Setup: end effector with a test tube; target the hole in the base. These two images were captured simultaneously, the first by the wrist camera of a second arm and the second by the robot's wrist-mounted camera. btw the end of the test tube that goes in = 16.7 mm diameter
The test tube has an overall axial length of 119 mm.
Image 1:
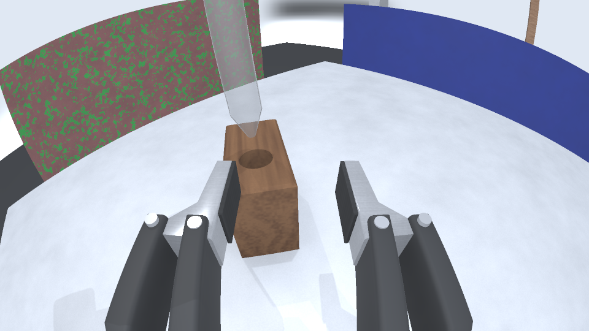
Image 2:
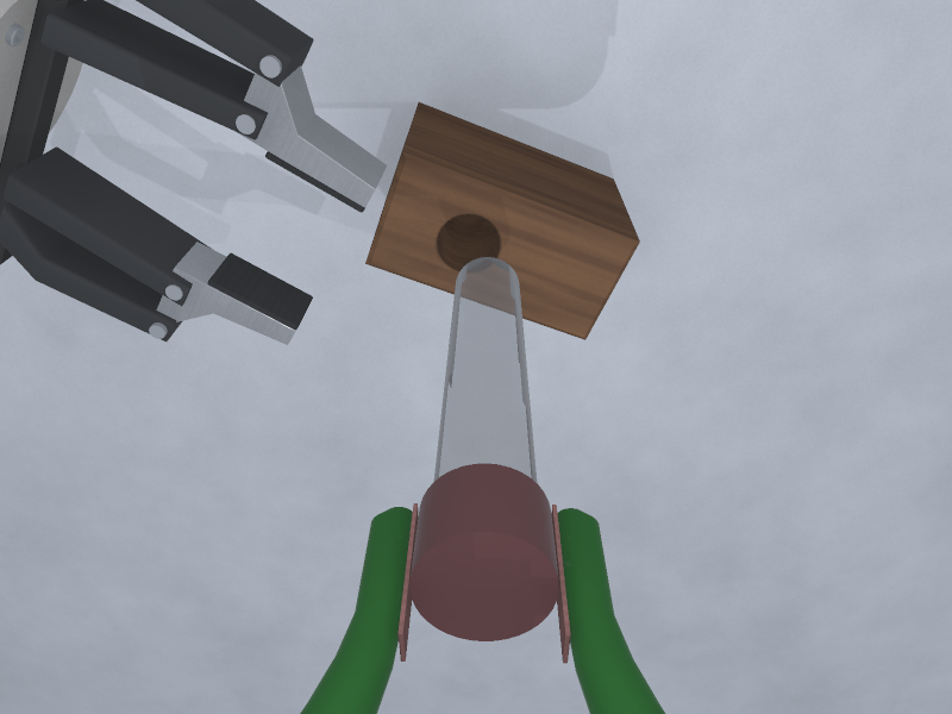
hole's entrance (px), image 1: [255, 157]
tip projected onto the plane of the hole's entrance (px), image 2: [487, 250]
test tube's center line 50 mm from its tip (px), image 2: [486, 349]
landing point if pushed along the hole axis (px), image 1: [254, 152]
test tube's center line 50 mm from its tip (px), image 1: [231, 43]
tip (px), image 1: [251, 135]
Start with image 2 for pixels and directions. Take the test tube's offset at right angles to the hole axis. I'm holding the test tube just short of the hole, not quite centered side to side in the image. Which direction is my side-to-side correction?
Leftward.
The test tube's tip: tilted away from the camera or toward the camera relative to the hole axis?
away
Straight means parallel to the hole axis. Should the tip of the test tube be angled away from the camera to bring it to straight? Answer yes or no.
no
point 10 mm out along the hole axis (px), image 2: [467, 260]
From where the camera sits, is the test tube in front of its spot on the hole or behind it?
behind
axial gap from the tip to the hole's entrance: 11 mm
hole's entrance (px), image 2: [468, 245]
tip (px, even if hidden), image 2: [487, 266]
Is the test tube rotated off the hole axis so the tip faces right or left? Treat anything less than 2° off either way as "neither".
neither
